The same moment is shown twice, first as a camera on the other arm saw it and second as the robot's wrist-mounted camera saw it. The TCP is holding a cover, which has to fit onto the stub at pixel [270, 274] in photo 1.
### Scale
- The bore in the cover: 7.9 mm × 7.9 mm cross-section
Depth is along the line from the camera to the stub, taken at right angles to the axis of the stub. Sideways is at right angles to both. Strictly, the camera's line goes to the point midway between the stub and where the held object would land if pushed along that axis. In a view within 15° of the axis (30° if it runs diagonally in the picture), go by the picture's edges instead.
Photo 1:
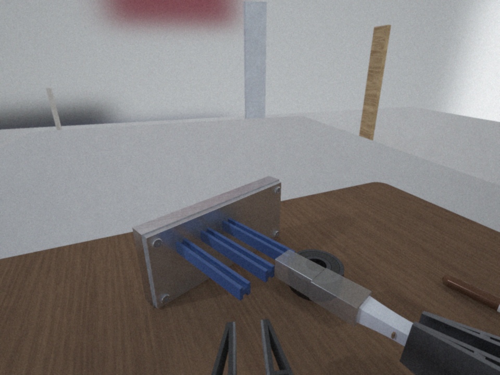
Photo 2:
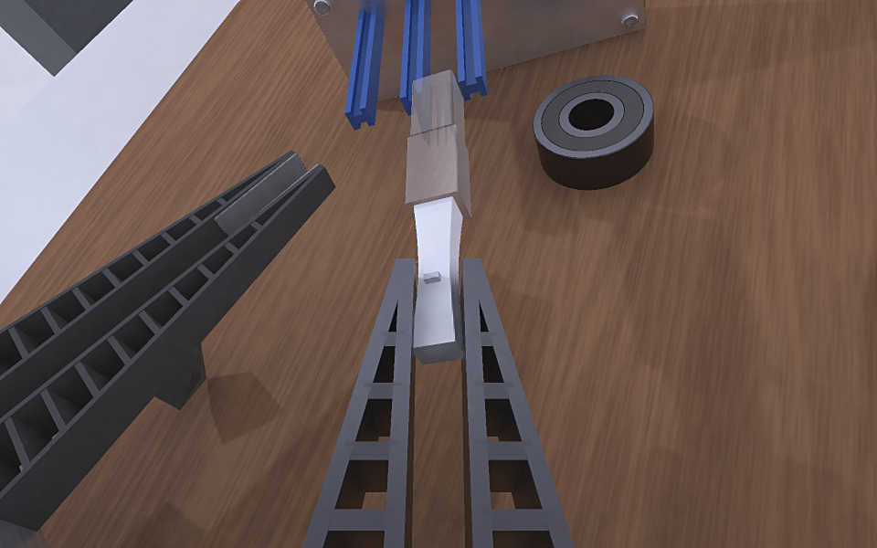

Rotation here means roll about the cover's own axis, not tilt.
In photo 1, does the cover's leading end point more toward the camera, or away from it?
away

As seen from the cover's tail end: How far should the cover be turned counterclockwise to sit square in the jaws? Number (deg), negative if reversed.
-20

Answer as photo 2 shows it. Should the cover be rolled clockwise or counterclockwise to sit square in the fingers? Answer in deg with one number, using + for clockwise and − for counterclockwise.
20
